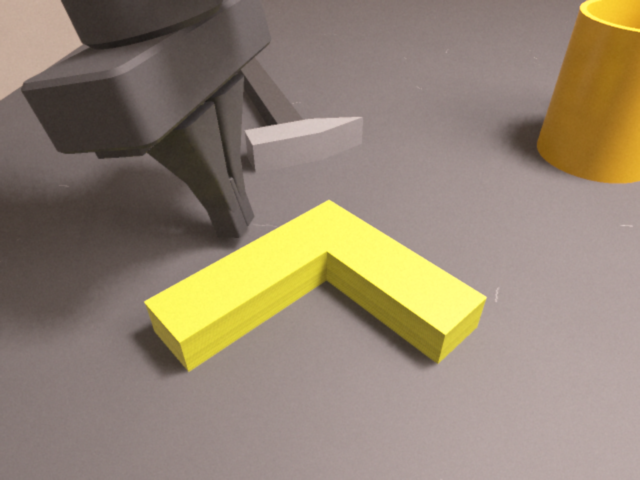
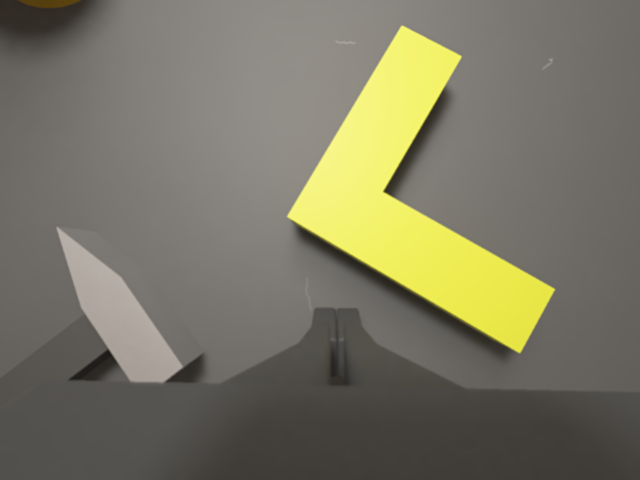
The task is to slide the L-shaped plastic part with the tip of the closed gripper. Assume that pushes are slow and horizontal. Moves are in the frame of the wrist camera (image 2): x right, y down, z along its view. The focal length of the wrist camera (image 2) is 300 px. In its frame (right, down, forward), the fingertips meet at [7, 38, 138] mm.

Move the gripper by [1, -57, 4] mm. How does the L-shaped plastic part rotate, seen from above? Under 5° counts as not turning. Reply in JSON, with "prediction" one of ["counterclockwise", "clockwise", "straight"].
{"prediction": "clockwise"}
